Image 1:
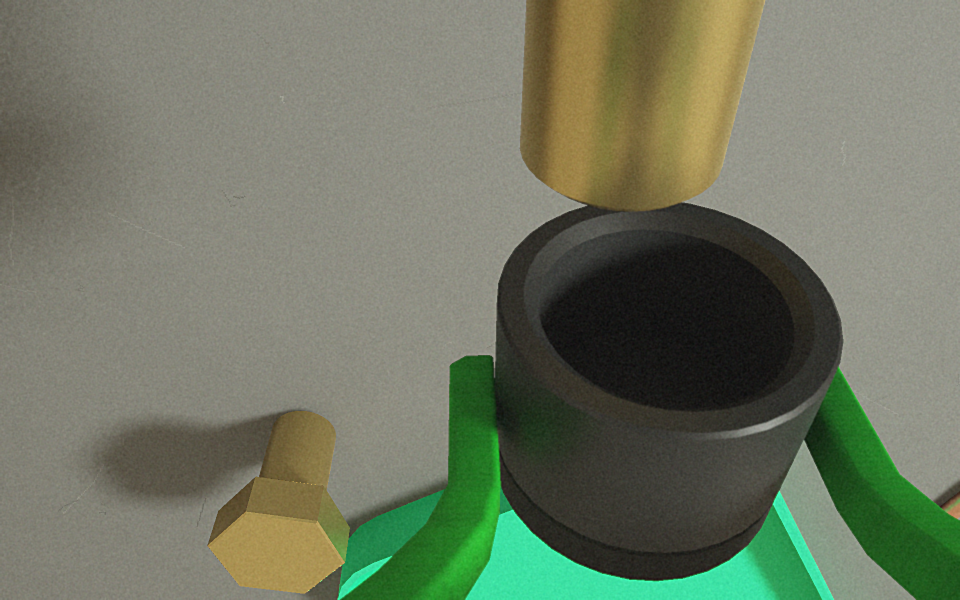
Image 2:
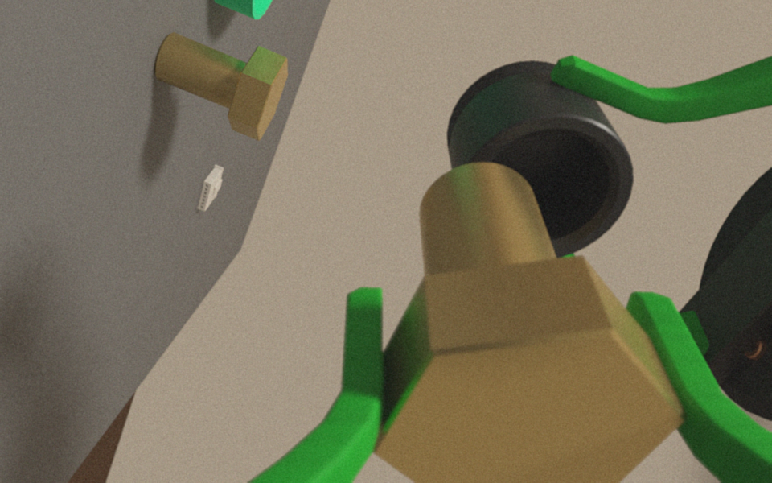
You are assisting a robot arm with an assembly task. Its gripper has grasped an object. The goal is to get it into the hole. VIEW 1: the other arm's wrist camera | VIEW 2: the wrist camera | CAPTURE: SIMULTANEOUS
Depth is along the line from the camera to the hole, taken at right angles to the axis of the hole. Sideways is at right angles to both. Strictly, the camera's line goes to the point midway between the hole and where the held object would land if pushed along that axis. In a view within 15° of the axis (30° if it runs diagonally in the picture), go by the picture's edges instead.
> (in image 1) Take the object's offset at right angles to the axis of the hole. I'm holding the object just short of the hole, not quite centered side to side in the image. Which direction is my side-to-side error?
Leftward.
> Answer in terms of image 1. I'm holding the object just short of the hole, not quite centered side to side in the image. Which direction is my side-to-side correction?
Rightward.
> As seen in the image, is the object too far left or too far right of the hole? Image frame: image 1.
Too far left
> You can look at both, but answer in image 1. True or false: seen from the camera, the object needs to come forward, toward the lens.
True
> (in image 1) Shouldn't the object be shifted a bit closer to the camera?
Yes
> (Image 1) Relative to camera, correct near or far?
Near
